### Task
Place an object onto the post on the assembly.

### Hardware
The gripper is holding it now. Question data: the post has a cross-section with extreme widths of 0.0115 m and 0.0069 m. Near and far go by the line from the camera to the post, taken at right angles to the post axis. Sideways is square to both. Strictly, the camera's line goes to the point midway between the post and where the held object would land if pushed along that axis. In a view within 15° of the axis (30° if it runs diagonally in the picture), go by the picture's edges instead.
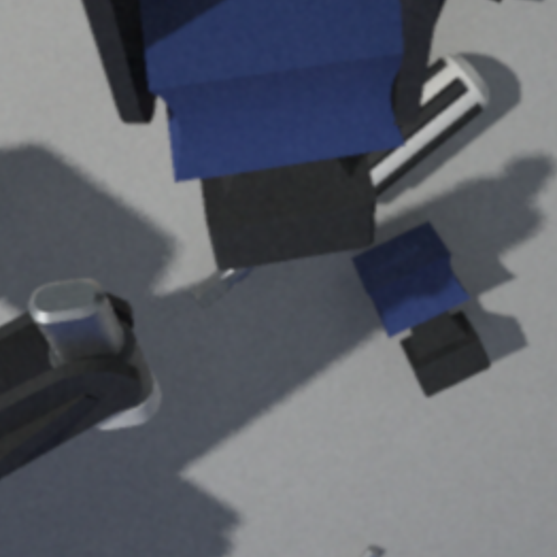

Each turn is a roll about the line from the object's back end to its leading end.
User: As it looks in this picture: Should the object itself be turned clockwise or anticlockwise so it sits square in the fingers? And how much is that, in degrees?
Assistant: 10° clockwise
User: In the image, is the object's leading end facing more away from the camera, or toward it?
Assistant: away
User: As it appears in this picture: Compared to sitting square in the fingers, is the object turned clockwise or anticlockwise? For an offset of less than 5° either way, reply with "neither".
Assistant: anticlockwise
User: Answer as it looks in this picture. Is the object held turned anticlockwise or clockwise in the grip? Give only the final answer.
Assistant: anticlockwise
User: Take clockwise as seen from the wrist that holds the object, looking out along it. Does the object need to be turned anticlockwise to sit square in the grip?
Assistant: no
